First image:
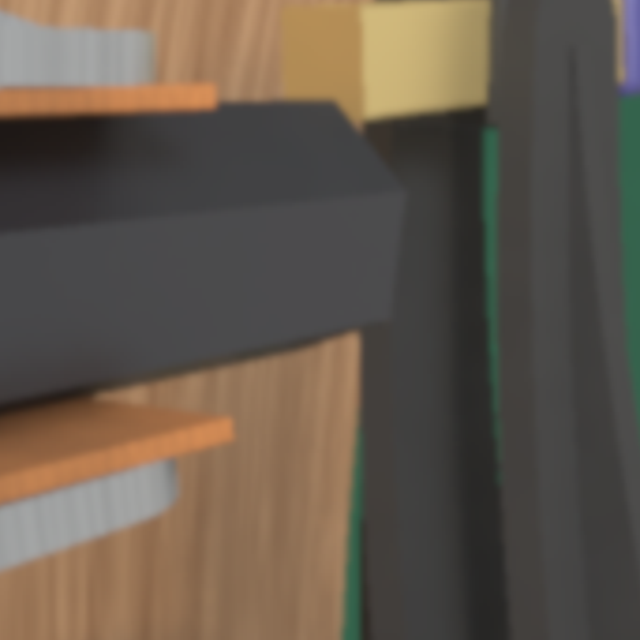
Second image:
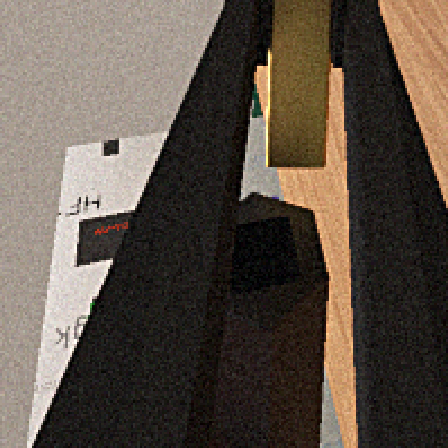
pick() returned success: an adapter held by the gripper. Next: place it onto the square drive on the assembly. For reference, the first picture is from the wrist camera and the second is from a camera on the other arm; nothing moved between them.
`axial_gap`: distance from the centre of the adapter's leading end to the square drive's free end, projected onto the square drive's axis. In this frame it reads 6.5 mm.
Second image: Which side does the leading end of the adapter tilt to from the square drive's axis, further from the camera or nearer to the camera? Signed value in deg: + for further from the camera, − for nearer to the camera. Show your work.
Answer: Leading end at (261, 252)
30 mm back along its center line: (255, 420)
If it were straight, that would be at (254, 434)
The difference has a component of 13.8 px further from the camera
At about 8.1 px/mm, that's 13.8 / 8.1 = 1.7 mm
Its rear end leans asin(1.7 / 30) = 3° that way, so its leading end points nearer to the camera
=> -3

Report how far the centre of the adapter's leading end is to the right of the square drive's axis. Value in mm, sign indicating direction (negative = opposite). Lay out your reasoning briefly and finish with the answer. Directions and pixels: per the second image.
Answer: Leading end at (261, 252), square drive at (296, 144)
Gap along the axis ≈ 6.5 mm
Pushed straight on, it lands at (263, 211)
Its miss has a component of 30.5 px to the left
Scale that way ≈ 6.55 px/mm
Offset = 30.5 / 6.55 = 4.7 mm
=> -4.7

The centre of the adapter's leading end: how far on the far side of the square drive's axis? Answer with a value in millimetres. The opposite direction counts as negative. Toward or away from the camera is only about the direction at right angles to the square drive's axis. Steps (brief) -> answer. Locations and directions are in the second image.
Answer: The second image: leading end at (261, 252), square drive at (296, 144)
The first image: leading end at (319, 225), square drive at (322, 63)
Let g be the gap along the axis, d the offset away from the second image's camera, and s the offset to the right in the second image
s ≈ -4.7 mm
In the second image it looks 13.0 mm out along the axis: 0.76 g - 0.65 d - 0.02 s = 13.0
In the first image it looks 12.6 mm across the axis (down is positive): -1.0 d - 0.09 s = 12.6
Solving: g = 6.6 mm, d = -12.2 mm
=> -12.2

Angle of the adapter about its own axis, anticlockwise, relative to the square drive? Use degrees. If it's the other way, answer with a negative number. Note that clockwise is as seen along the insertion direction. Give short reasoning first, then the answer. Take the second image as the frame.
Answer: Across its leading end, its midline runs from (198, 265) to (321, 240)
Matched to the square drive, that would run from (199, 251) to (322, 253)
So it's rolled about 13° clockwise
=> -13
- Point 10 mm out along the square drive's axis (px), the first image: (245, 70)
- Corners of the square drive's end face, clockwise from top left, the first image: (281, 6), (361, 4), (365, 121), (285, 120)
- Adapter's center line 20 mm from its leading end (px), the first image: (150, 246)
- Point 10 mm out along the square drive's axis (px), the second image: (294, 200)
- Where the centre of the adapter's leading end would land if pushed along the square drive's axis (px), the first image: (367, 214)

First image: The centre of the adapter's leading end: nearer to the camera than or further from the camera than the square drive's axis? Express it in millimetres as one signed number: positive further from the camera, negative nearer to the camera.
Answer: -2.8
